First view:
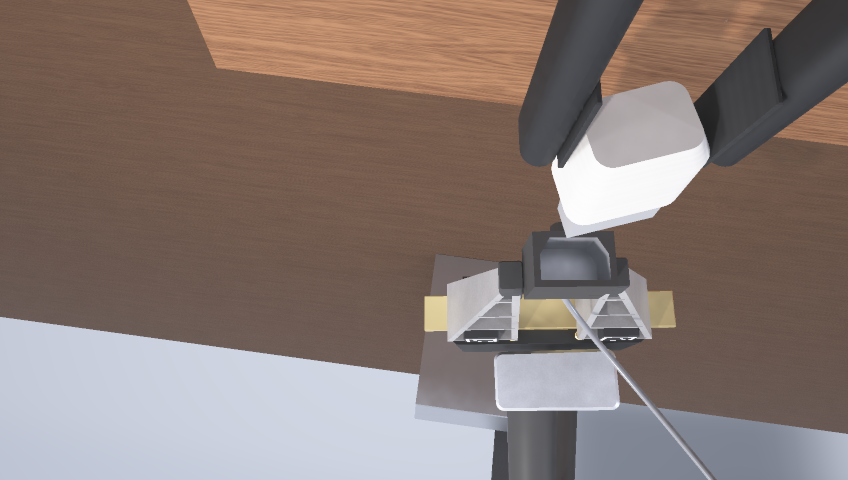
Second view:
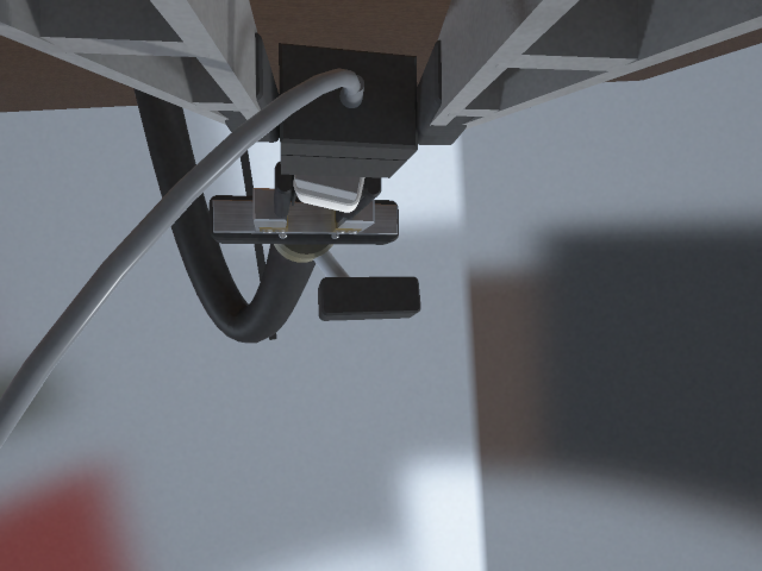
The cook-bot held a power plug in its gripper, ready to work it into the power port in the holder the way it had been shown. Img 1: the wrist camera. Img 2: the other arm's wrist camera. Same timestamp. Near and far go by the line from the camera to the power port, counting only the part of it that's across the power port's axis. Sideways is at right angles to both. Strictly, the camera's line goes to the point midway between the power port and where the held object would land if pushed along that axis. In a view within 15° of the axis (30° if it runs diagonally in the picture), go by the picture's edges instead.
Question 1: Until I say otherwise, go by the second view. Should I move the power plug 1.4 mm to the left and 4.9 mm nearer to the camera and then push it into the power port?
Not yet. Tilt the power plug's rear end 4° to the left and 4° nearer to the camera, pivoting on its tip. Roll it 13° clockwise, as seen from its rear end. Then make that move, and slide it straight in.
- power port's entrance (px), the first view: (574, 258)
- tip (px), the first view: (601, 203)
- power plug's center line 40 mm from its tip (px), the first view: (639, 128)
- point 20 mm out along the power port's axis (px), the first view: (590, 242)
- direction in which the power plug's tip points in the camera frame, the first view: [0.12, 0.28, 0.95]
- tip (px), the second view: (330, 167)
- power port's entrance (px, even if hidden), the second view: (336, 138)
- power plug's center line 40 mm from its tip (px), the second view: (329, 188)
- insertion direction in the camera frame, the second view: [0.21, 0.00, -0.98]
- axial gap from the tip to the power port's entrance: 43.9 mm
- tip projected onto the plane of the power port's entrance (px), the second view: (348, 122)
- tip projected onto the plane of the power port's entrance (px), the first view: (564, 246)
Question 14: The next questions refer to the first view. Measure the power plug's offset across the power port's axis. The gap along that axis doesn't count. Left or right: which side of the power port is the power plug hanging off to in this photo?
left
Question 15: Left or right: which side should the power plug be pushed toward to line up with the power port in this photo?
right
